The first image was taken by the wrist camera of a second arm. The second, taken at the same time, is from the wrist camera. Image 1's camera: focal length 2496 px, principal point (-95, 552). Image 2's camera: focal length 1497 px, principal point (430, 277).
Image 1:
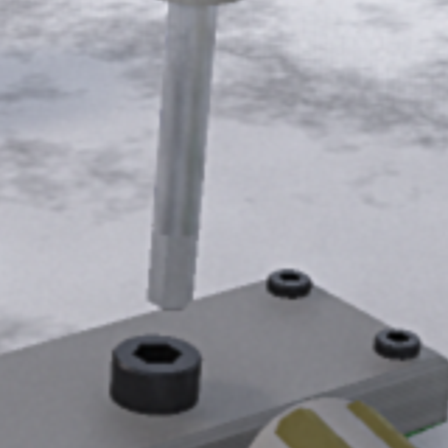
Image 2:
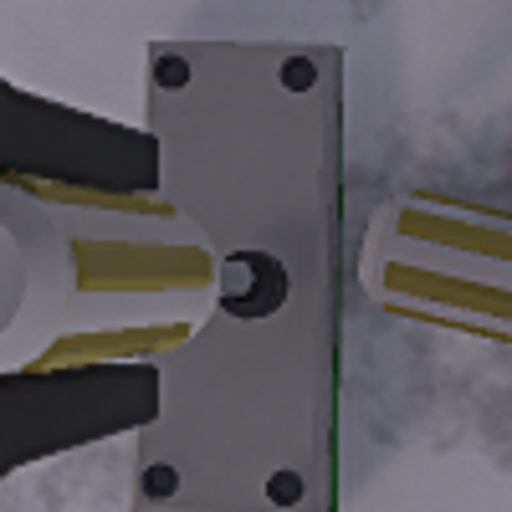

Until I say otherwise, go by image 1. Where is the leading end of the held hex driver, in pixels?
(169, 301)
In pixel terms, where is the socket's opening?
(157, 353)
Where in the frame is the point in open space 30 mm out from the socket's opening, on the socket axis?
(174, 128)
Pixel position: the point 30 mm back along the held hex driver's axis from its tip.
(187, 71)
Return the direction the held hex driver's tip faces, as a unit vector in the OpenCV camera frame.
[-0.02, 0.86, 0.52]
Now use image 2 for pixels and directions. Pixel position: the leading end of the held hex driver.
(237, 277)
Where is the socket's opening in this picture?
(246, 284)
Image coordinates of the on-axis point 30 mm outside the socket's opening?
(192, 285)
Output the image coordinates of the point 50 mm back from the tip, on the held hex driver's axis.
(133, 277)
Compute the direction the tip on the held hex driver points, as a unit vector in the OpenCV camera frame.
[0.13, 0.00, 0.99]
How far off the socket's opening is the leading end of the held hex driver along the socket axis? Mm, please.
7.0 mm
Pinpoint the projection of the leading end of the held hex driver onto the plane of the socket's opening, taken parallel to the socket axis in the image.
(248, 277)
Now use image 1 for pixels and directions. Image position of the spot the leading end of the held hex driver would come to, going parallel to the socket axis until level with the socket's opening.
(165, 352)
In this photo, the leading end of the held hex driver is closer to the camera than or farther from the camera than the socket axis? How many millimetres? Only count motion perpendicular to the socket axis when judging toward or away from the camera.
Farther, 0.5 mm
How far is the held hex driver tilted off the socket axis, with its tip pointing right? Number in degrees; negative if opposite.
0.0
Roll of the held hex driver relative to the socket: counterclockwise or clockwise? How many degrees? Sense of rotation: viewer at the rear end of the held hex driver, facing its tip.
Hard to tell from this view: somewhere between 18.0° clockwise and 11.0° counterclockwise. I'd look again from closer, or from another side.
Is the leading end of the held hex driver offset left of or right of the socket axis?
Right
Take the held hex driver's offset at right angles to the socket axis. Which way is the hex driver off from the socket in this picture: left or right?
right
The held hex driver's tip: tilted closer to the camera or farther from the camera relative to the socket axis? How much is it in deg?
0.0°
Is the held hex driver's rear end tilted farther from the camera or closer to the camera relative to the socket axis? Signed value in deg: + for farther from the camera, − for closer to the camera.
0.0
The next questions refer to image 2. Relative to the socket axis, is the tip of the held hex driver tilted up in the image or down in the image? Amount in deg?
0.0°
